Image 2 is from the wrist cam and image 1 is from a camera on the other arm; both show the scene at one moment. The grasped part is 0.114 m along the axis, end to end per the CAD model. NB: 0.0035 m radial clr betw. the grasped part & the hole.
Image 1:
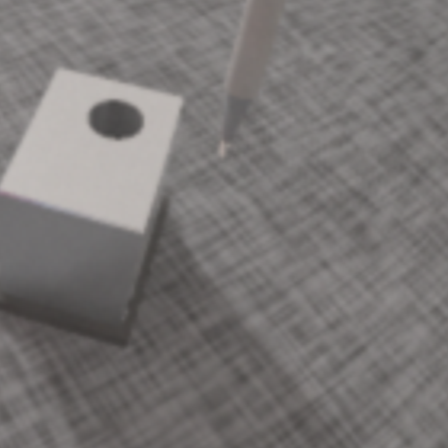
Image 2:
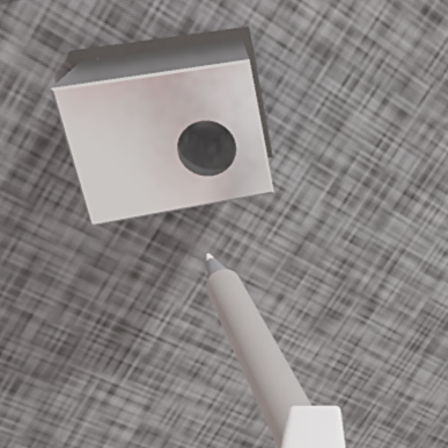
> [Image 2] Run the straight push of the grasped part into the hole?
No. Swing the grasped part's tail end 11 degrees to the left, pivoting on its leading end. Shift the grasped part 31 mm toward the viewer. Then guide it straight in.
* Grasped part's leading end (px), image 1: (220, 156)
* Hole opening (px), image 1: (115, 119)
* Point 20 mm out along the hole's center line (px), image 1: (122, 64)
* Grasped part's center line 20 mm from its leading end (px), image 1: (239, 94)
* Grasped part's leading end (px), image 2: (208, 255)
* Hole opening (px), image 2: (207, 148)
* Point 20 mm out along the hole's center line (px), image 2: (206, 168)
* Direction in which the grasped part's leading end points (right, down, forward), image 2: [-0.43, -0.32, 0.85]
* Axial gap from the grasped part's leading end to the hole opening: 2 mm
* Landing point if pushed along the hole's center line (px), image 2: (208, 252)
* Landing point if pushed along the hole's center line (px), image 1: (219, 161)
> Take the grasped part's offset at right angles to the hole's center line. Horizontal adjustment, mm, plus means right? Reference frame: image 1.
-30 mm
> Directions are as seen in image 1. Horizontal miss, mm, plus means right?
30 mm
